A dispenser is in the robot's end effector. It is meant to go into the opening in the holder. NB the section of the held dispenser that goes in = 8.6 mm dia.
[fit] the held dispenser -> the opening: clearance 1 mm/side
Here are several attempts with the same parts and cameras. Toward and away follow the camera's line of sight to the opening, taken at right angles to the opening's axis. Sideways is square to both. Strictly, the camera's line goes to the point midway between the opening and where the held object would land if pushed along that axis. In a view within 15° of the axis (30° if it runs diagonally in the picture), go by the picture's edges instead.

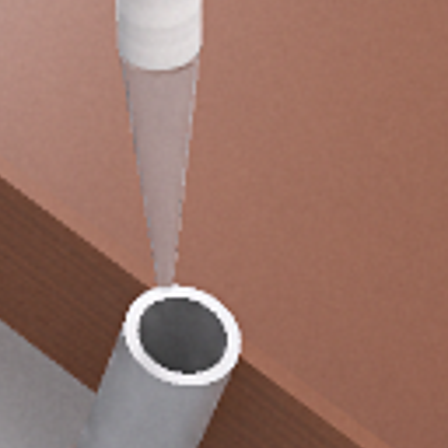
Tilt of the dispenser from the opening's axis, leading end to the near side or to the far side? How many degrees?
4.1° to the near side
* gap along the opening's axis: 5.3 mm

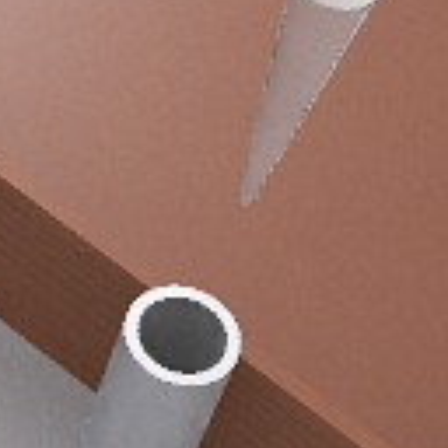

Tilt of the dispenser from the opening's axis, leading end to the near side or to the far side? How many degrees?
0.0°
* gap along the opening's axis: 30.0 mm

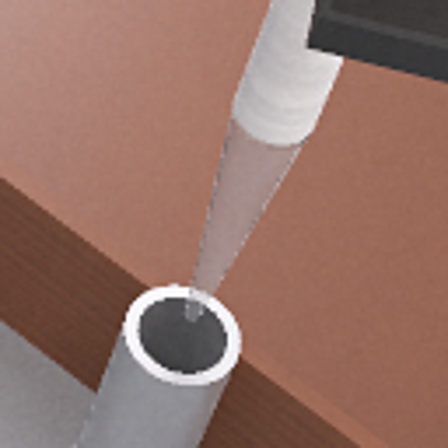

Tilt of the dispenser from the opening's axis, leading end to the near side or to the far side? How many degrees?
1.5° to the near side
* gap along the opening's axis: 2.4 mm

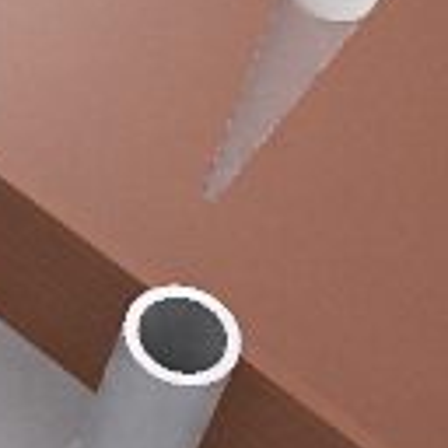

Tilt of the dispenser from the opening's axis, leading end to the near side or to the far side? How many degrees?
0.3° to the far side
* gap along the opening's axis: 29.9 mm

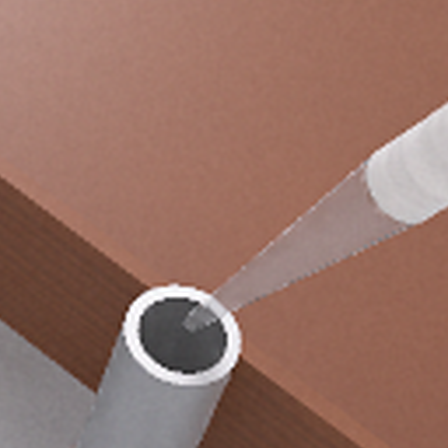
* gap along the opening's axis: 0.5 mm

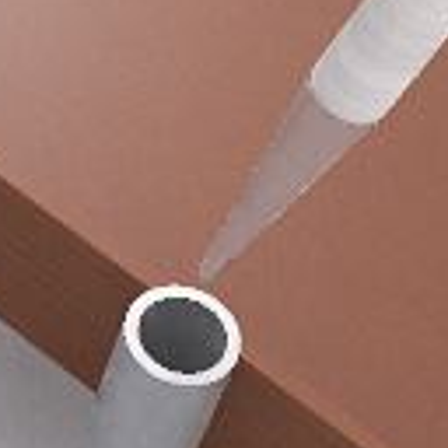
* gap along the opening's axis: 7.1 mm

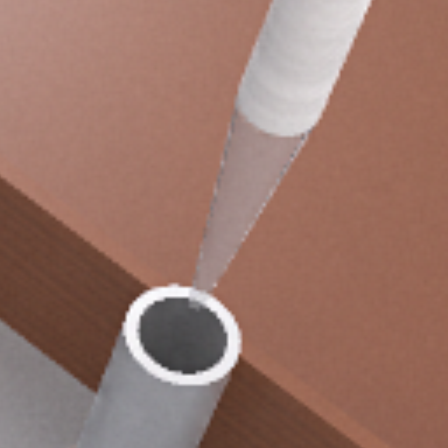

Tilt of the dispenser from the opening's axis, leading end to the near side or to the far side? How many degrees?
0.0°
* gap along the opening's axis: 7.3 mm
